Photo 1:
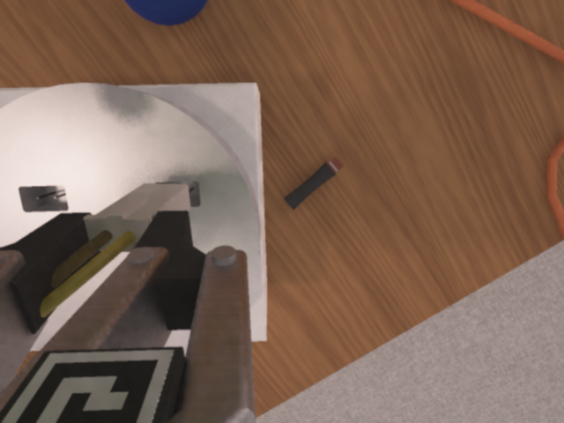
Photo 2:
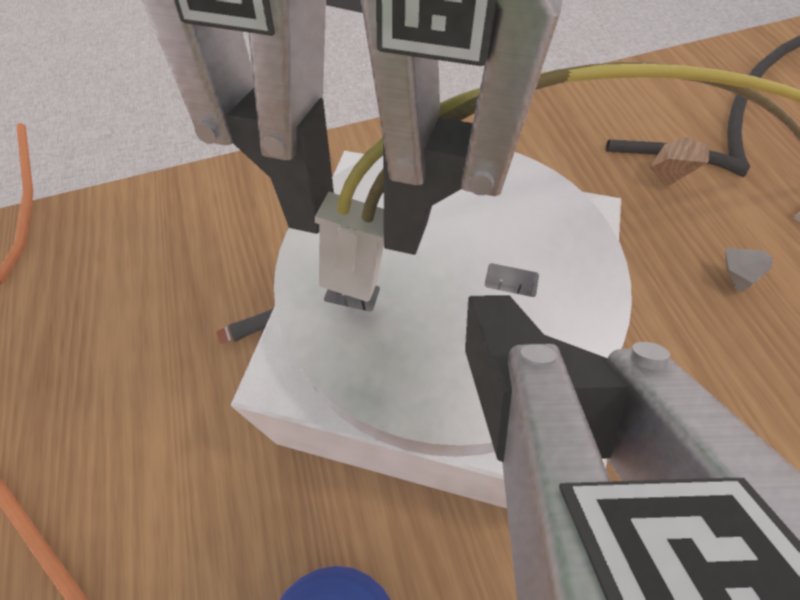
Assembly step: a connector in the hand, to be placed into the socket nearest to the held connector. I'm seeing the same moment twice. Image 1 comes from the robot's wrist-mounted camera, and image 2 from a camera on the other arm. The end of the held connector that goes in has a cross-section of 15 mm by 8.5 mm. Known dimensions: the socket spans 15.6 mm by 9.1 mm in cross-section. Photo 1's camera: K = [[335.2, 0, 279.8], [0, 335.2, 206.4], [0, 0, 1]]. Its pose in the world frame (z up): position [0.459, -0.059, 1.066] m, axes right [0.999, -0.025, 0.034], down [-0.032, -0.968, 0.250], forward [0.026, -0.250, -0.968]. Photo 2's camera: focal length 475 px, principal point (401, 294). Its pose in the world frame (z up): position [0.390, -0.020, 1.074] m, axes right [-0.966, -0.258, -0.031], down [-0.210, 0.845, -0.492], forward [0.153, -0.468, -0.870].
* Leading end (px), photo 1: (167, 196)
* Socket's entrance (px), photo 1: (177, 194)
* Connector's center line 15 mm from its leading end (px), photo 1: (144, 214)
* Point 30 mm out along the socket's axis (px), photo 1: (147, 219)
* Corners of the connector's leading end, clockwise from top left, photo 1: (142, 182), (188, 183), (191, 208), (147, 207)
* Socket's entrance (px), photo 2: (352, 293)
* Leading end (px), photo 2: (348, 283)
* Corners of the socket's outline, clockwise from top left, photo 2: (332, 275), (381, 286), (372, 312), (322, 301)
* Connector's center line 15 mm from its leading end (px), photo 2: (351, 249)
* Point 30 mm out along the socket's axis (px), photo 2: (337, 233)
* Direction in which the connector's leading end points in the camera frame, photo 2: [-0.15, 0.56, 0.81]
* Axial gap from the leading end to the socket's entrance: 9.3 mm
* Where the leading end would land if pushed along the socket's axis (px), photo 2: (352, 298)
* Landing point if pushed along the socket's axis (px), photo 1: (175, 190)

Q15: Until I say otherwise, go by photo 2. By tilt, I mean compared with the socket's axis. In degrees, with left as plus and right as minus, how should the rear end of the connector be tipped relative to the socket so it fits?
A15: +12°

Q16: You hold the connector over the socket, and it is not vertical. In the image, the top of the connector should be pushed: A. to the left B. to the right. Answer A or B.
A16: A

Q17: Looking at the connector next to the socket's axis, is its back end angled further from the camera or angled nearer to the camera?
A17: Further

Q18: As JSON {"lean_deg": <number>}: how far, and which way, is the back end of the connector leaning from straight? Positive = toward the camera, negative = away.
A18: {"lean_deg": -2}

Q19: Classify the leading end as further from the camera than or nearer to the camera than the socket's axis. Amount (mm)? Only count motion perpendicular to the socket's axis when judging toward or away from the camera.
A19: 1.7 mm nearer

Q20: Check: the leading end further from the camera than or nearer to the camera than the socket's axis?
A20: Nearer
